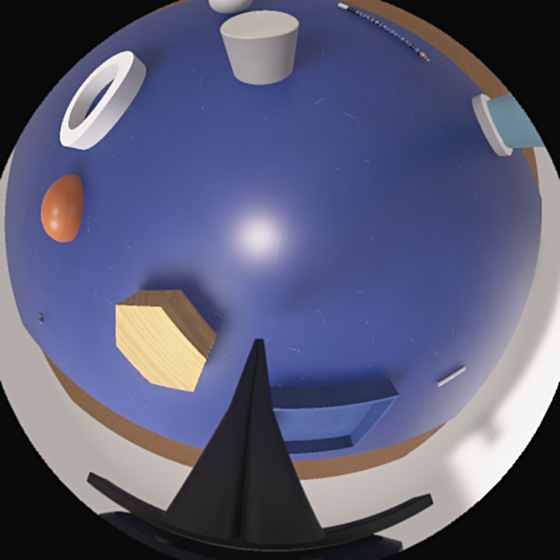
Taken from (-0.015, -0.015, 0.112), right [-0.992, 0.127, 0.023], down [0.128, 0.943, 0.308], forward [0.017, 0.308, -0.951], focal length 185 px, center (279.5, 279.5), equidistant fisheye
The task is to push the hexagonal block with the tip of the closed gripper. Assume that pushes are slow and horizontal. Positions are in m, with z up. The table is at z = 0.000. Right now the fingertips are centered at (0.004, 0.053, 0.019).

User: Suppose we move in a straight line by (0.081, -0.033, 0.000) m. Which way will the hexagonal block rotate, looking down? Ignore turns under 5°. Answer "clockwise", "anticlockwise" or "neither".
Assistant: anticlockwise

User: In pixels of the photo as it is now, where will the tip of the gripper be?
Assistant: (140, 304)

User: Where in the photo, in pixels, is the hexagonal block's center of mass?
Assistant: (162, 342)
